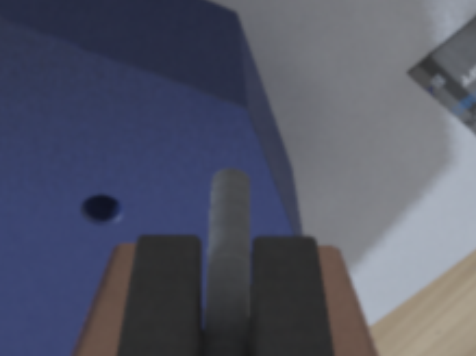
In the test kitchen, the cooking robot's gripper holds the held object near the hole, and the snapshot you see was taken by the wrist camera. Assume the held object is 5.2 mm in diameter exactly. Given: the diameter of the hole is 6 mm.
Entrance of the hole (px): (102, 210)
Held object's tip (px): (231, 182)
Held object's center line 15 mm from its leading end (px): (228, 265)
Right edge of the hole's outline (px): (121, 210)
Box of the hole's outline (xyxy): [83, 197, 120, 223]
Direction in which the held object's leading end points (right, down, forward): [0.01, -0.74, 0.67]
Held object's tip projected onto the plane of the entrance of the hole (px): (227, 134)
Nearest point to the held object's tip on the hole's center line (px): (98, 259)

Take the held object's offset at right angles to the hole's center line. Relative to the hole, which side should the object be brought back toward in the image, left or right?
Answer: Left

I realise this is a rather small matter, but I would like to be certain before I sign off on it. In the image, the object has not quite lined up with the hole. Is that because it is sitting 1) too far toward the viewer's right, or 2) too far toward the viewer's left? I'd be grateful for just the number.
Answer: 1

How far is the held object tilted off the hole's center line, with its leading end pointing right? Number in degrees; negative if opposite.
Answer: 4

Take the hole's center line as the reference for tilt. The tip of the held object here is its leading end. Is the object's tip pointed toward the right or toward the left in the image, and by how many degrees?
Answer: Toward the right, 4°

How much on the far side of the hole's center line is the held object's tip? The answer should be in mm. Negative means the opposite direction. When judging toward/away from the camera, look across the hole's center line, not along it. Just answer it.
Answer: -15.9

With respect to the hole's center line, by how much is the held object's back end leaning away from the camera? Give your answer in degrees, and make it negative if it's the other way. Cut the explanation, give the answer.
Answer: 0
